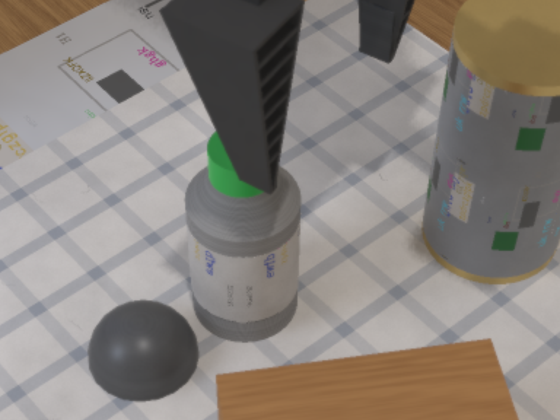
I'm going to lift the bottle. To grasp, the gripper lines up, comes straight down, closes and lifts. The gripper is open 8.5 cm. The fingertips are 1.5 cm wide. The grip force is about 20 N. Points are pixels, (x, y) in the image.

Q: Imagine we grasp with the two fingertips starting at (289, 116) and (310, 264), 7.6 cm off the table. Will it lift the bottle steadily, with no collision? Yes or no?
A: No
